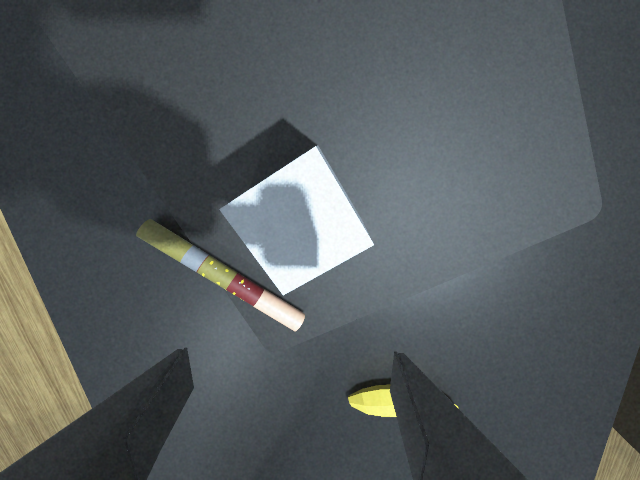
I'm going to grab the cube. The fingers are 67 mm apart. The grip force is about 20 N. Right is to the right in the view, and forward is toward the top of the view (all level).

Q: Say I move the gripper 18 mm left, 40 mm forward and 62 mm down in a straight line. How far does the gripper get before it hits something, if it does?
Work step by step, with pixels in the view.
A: Path of the gripper's tip: [291, 369] to [265, 209]
Height above the table: 133 mm to 71 mm
Nothing is in the way.
Answer: All the way
